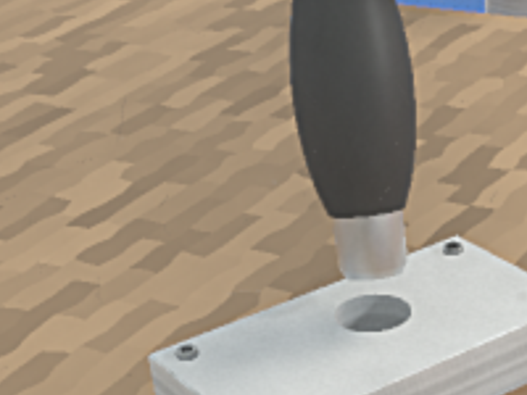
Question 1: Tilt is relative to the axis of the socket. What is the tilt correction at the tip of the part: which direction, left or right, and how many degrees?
Left, 2°
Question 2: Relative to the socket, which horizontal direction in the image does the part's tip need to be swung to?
Left
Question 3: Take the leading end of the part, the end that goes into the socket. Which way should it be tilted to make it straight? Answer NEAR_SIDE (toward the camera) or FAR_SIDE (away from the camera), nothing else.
FAR_SIDE
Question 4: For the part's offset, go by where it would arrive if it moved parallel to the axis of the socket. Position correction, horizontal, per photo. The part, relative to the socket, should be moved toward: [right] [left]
Left
